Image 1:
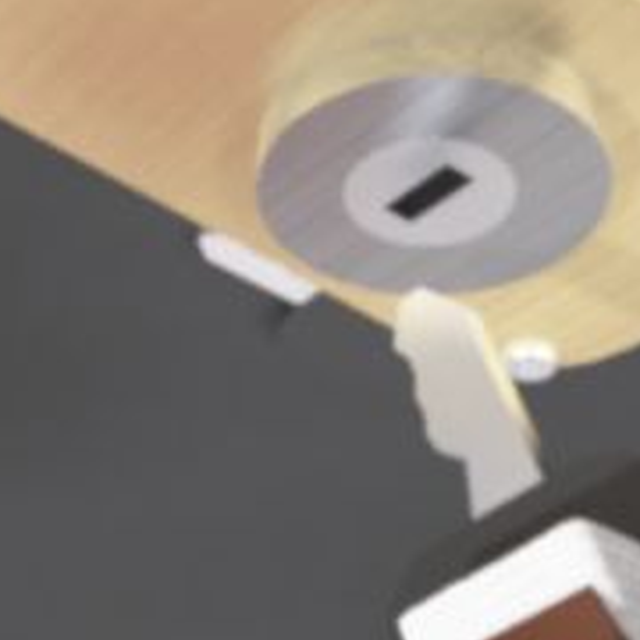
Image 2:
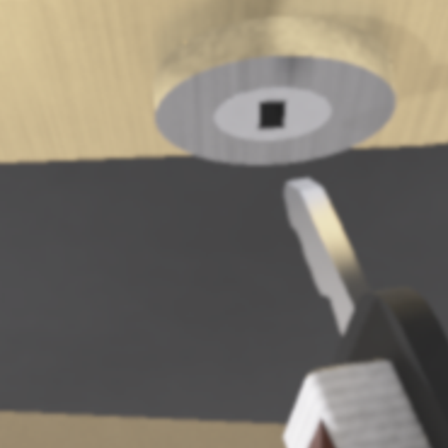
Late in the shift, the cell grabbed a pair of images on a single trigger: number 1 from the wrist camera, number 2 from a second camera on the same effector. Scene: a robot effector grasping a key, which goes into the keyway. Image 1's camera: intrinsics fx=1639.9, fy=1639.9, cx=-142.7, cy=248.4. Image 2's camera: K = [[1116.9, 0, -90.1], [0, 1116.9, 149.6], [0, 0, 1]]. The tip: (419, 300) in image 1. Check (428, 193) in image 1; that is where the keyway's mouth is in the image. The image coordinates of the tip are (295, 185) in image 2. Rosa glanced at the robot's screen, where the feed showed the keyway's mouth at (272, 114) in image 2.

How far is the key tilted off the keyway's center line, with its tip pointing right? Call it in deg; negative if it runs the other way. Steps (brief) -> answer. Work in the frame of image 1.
Tip at (419, 300)
20 mm back along its center line: (525, 534)
If it were straight, that would be at (424, 537)
The difference has a component of 102.1 px right
At about 16.1 px/mm, that's 102.1 / 16.1 = 6.3 mm
Its back end leans asin(6.3 / 20) = 18° that way, so its tip points left
So: -18

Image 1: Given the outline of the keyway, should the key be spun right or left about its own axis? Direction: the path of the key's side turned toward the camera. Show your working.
Across its tip, its midline runs from (409, 306) to (429, 293)
Matched to the keyway, that would run from (410, 307) to (427, 292)
So it's rolled about 10° right
So: left

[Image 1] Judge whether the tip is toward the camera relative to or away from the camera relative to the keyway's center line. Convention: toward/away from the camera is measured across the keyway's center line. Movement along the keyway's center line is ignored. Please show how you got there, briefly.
Image 1: tip at (419, 300), keyway at (428, 193)
Image 2: tip at (295, 185), keyway at (272, 114)
Let g be the gap along the axis, d the offset away from image 1's camera, and s the offset to the right in image 1
s ≈ -0.9 mm
In image 1 it looks 7.8 mm out along the axis: 0.75 g + 0.66 d = 7.8
In image 2 it looks 1.9 mm across the axis (right is positive): 0.66 d + 0.75 s = 1.9
Solving: g = 7.0 mm, d = 3.9 mm
So: away
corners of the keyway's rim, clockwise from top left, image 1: (382, 207), (447, 162), (476, 179), (410, 223)
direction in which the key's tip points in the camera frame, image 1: [-0.13, -0.75, 0.64]
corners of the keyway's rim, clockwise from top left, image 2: (259, 100), (286, 99), (284, 128), (258, 129)
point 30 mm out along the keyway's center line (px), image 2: (291, 386)
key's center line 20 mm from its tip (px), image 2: (368, 344)
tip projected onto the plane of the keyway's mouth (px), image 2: (291, 128)
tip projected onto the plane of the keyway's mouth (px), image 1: (417, 227)
